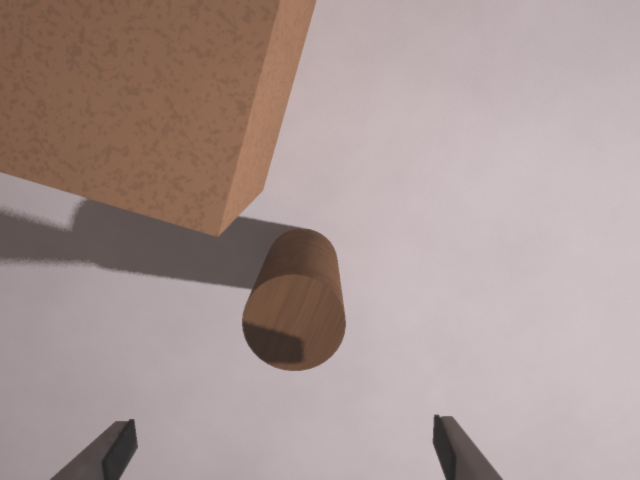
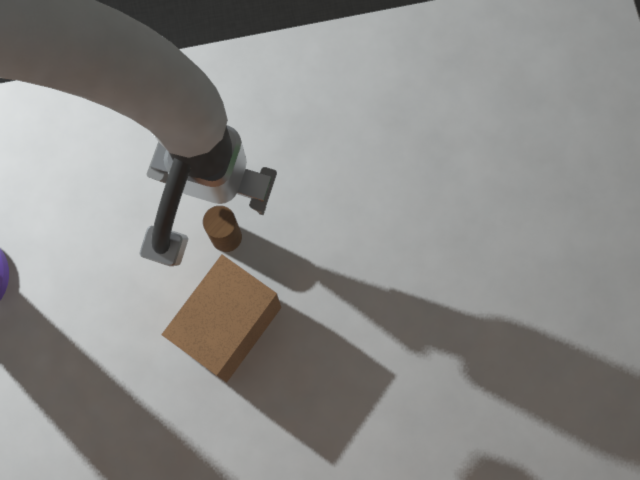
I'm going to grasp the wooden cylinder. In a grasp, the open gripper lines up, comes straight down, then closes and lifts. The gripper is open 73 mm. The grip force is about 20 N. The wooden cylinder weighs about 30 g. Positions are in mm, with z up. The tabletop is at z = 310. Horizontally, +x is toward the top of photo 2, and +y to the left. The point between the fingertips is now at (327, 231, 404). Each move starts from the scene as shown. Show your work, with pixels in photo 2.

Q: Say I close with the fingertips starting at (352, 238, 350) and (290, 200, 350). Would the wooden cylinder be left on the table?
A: Open fingertips: (220, 188) and (258, 251)
Their height above the table: 40 mm
Way in: clear.
The fingers overlap it by 25 mm from their tips.
They meet a corner or a slope.
That's too steep for friction to hold.
Answer: Yes

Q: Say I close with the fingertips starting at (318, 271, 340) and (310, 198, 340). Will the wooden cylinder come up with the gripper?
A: Open fingertips: (188, 224) and (262, 232)
Their height above the table: 30 mm
Way in: clear.
The fingers overlap it by 35 mm from their tips.
Width at the pads: 31 mm
Once gripped, the pads press on it head-on.
Weight: about 30 g
Center of mass: (222, 229), 2 mm horizontally from the middle of where it's gripped
The pads can hold that.
Answer: Yes

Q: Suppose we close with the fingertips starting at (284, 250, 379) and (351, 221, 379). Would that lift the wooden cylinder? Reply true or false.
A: Open fingertips: (203, 250) and (235, 180)
Their height above the table: 69 mm
Way in: clear.
Between the pads: nothing. They close 5 mm short of it.
Answer: false

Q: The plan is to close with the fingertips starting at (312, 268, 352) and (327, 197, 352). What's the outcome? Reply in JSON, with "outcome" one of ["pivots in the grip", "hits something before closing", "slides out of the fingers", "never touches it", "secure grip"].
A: Open fingertips: (188, 228) and (263, 213)
Their height above the table: 42 mm
Way in: clear.
The fingers overlap it by 23 mm from their tips.
Width at the pads: 31 mm
Once gripped, the pads press on it about 10° from head-on.
Weight: about 30 g
Center of mass: (222, 229), 6 mm horizontally from the middle of where it's gripped
The pads can hold that.
Answer: {"outcome": "secure grip"}
